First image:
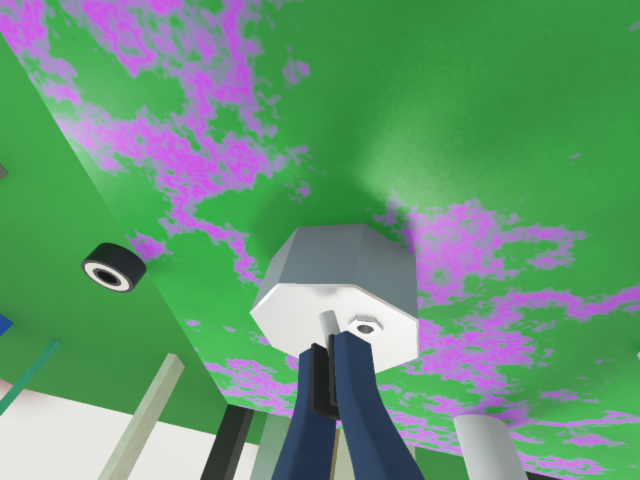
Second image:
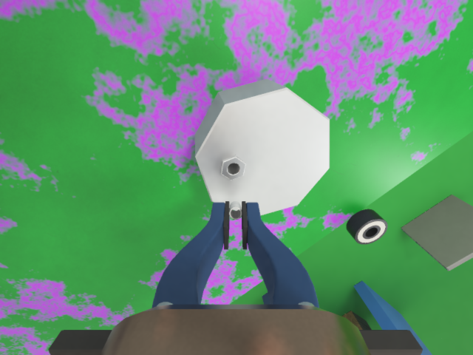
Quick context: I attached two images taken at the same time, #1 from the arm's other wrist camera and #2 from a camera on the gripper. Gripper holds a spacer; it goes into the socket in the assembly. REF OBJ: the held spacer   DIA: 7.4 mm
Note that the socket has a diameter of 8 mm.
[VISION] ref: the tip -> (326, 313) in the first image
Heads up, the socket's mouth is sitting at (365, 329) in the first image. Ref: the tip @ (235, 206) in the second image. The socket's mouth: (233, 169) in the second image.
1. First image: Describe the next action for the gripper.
Tilt the spacer's rear end 25 degrees to the left and 15 degrees toward the viewer, pivoting on its tip. Move the spacer 18 mm to the right and 17 mm away from the viewer. Then push it straight in.
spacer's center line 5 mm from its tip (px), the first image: (329, 324)
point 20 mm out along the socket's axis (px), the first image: (361, 371)
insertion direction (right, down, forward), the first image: [0.19, -0.70, 0.69]
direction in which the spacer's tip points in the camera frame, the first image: [-0.25, -0.83, 0.50]
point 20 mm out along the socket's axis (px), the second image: (239, 186)
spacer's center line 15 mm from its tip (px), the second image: (235, 210)
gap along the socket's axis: 6 mm
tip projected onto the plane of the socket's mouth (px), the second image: (234, 201)
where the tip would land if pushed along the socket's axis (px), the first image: (328, 302)
